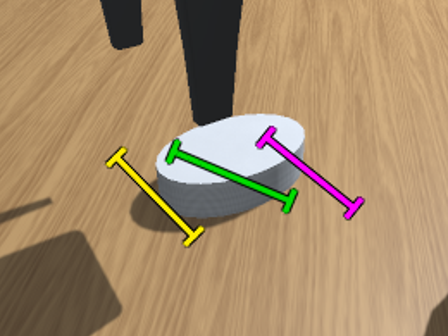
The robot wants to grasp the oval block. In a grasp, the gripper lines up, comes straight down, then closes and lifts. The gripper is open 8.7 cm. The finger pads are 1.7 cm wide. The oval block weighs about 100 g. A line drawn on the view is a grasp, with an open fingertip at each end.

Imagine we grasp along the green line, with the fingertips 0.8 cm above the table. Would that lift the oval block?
Yes
